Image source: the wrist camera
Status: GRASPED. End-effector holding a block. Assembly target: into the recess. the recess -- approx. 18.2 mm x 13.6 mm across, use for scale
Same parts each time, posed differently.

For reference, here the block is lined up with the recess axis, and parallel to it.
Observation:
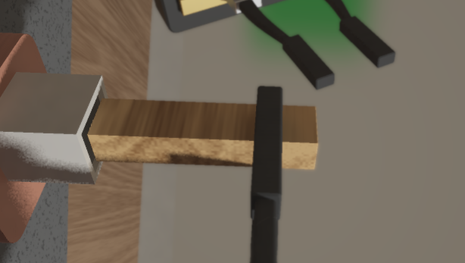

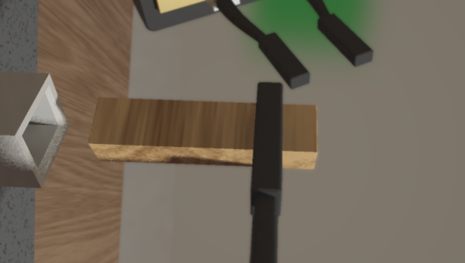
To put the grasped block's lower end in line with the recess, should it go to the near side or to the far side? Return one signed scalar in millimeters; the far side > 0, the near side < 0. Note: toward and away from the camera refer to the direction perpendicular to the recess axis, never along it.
-7
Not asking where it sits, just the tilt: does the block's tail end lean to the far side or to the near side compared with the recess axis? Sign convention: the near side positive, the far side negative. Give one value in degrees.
0
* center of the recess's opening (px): (45, 130)
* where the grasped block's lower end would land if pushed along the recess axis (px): (55, 127)
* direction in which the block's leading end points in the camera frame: [-1.00, -0.04, 0.01]

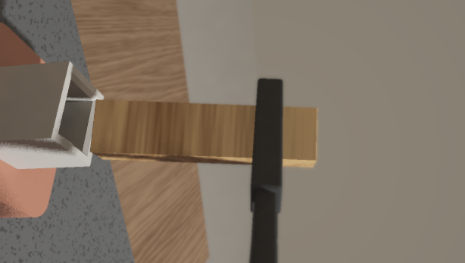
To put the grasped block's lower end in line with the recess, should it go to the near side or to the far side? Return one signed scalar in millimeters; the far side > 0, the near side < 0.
3
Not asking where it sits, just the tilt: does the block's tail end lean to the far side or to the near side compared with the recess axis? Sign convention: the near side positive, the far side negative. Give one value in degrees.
-10
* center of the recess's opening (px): (80, 115)
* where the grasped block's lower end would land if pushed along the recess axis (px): (76, 131)
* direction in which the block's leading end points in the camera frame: [-1.00, -0.04, 0.01]

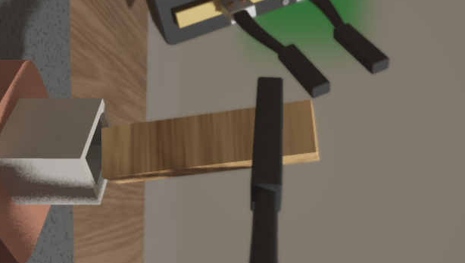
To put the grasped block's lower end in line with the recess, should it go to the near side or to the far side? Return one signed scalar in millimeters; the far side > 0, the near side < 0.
-3
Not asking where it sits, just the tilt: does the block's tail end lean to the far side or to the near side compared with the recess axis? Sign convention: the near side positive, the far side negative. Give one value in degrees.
8
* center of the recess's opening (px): (101, 151)
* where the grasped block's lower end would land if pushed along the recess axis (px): (104, 156)
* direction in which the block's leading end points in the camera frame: [-0.98, 0.12, 0.15]
